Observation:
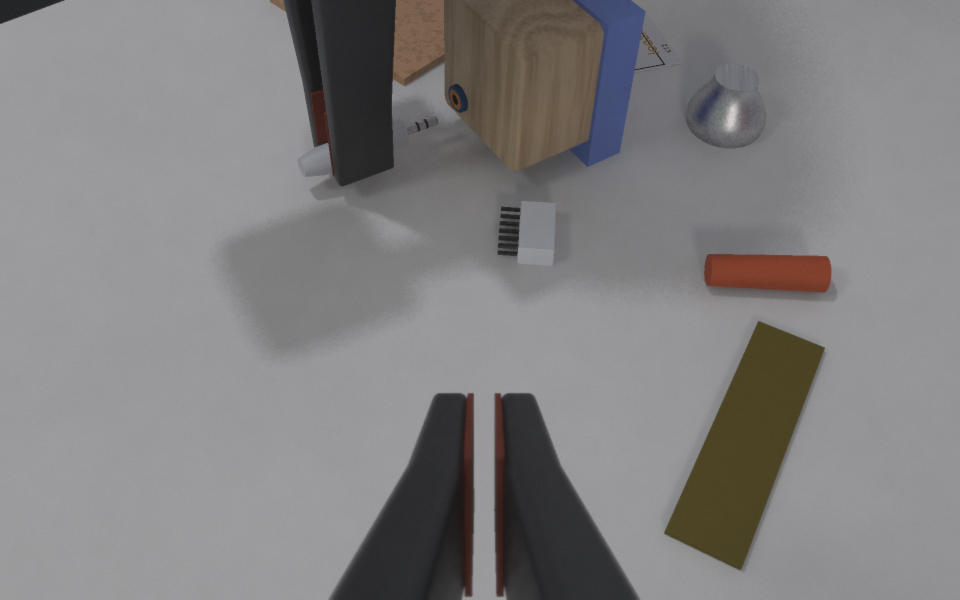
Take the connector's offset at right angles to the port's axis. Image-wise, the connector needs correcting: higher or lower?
Higher
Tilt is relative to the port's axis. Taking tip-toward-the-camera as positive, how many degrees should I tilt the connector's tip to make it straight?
-2 degrees
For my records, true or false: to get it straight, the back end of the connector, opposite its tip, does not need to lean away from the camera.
True
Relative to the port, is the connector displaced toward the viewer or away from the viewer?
Away from the viewer
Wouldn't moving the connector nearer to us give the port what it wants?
Yes
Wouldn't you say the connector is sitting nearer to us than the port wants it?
No
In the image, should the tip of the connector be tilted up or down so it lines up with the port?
up
